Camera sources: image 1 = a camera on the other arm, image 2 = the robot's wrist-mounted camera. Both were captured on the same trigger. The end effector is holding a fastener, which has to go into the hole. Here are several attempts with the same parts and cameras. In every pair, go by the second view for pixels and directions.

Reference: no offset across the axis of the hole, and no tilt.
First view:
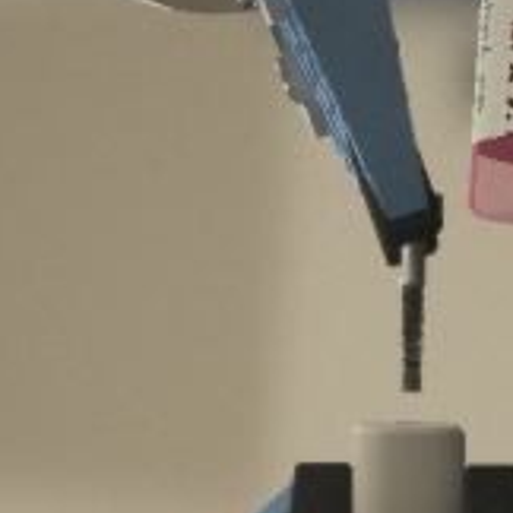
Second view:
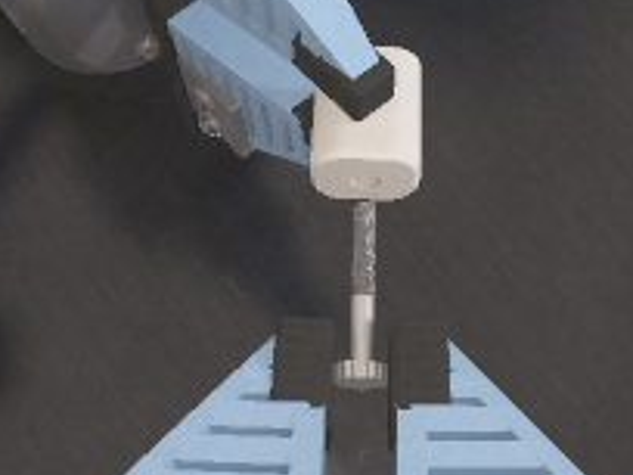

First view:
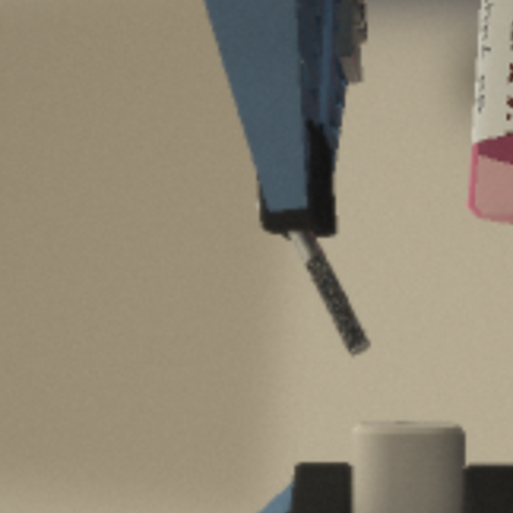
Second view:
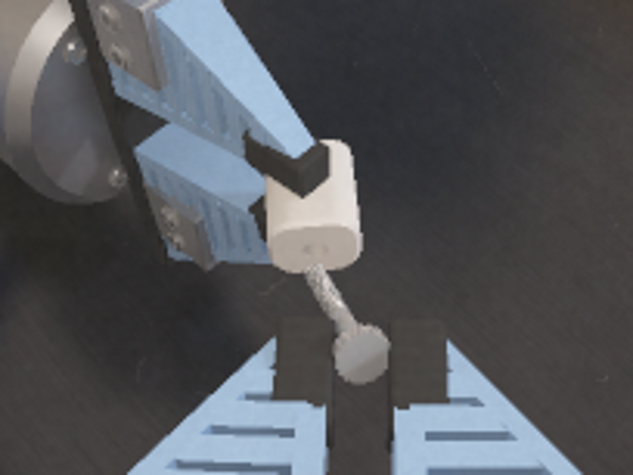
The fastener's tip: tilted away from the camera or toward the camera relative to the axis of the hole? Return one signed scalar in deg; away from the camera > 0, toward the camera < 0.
28
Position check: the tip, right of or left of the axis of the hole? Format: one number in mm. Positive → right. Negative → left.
0
